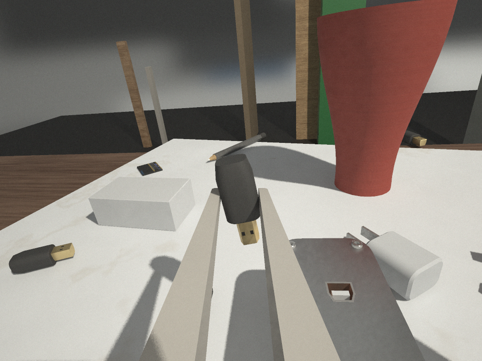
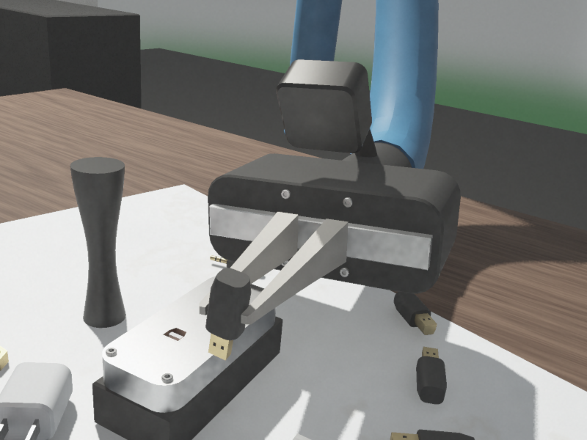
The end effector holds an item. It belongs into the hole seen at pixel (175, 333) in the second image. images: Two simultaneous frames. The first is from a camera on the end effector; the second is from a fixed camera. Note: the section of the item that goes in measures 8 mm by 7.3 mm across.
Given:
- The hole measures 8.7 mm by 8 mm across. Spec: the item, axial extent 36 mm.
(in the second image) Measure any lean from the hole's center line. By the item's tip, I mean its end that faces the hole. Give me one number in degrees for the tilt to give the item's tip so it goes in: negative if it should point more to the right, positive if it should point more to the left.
-5°

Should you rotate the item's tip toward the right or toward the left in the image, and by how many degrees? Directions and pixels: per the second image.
Toward the right, 5°

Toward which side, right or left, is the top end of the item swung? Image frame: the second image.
right

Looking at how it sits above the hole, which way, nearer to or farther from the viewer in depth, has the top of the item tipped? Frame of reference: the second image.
Toward the viewer

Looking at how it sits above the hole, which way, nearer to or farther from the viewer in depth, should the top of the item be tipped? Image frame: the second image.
Away from the viewer

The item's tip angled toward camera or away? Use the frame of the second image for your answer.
away

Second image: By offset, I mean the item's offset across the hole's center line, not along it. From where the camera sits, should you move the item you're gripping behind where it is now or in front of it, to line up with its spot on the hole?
Behind

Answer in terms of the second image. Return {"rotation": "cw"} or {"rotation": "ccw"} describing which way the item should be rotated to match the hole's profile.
{"rotation": "cw"}

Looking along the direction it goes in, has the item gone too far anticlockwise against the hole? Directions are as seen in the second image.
Yes

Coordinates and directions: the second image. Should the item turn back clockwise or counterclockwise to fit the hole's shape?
clockwise

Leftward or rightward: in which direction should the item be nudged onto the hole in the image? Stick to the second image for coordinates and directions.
Leftward
